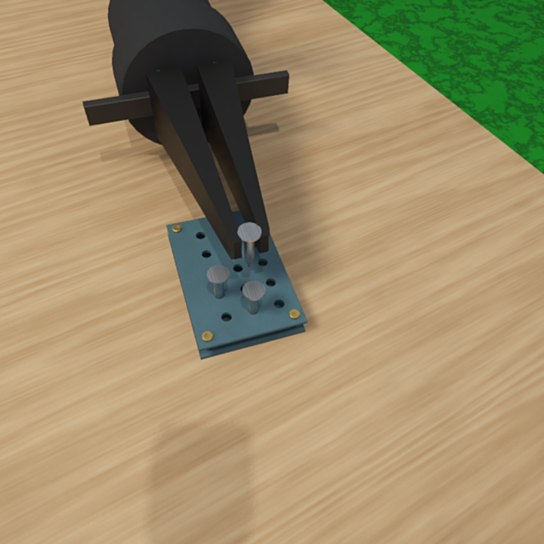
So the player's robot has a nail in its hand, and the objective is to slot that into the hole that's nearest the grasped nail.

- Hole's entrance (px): (245,288)
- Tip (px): (249,267)
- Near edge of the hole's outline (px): (245,292)
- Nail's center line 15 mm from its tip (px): (249,249)
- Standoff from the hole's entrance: 15.2 mm
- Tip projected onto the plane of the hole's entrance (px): (248,284)
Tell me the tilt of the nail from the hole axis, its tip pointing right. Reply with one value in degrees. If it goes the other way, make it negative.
1
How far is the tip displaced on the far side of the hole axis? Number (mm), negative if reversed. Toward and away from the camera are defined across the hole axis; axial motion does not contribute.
3.0
